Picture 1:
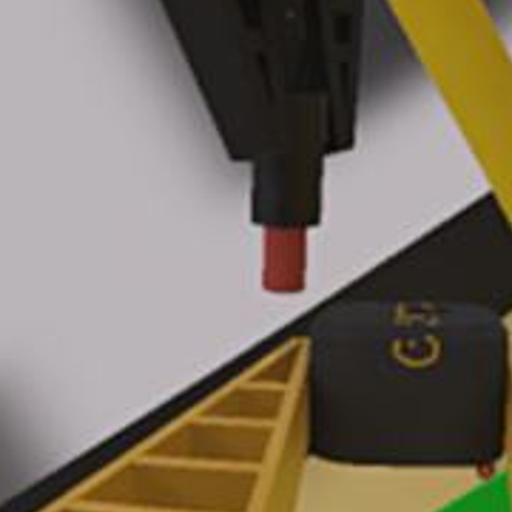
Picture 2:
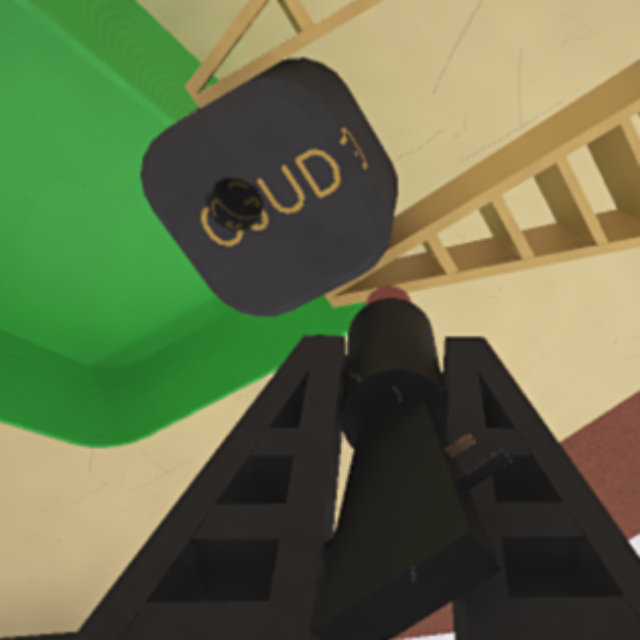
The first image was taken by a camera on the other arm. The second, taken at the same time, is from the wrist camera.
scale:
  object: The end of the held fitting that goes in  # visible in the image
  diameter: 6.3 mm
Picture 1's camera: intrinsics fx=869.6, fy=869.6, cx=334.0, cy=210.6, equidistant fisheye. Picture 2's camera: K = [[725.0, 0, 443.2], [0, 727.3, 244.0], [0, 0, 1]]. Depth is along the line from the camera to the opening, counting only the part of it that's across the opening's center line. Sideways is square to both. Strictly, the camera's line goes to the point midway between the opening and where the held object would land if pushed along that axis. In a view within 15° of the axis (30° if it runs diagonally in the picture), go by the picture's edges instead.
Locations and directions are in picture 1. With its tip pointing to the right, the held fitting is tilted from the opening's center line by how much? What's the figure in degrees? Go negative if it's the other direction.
-2
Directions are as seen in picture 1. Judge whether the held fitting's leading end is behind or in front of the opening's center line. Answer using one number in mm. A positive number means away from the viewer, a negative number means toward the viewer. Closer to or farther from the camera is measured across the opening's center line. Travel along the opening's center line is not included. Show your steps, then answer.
Picture 1: tip at (283, 289), opening at (425, 310)
Picture 2: tip at (388, 307), opening at (234, 205)
Let g be the gap along the axis, d the offset away from picture 1's camera, and s the offset to the right in picture 1
s ≈ -21.0 mm
In picture 1 it looks 2.5 mm out along the axis: 0.99 g + 0.14 d + 0.01 s = 2.5
In picture 2 it looks -1.4 mm out along the axis: 0.42 g + 0.87 d - 0.26 s = -1.4
Solving: g = 4.1 mm, d = -9.9 mm
Final answer: -9.9
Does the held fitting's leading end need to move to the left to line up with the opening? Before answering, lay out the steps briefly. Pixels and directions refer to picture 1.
Tip at (283, 289), opening at (425, 310)
Gap along the axis ≈ 4.2 mm
Pushed straight in, it lands at (283, 318)
Its miss has a component of 141.9 px to the left
Scale that way ≈ 6.74 px/mm
Offset = 141.9 / 6.74 = 21.1 mm
Final answer: No
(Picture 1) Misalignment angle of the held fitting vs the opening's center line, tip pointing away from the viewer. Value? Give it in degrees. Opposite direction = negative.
8
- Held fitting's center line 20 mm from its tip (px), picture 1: (288, 149)
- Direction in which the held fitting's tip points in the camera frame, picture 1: [-0.04, 0.99, 0.16]
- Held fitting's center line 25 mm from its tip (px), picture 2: (394, 402)
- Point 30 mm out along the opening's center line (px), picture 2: (146, 315)
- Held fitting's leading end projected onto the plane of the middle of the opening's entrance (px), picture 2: (390, 293)
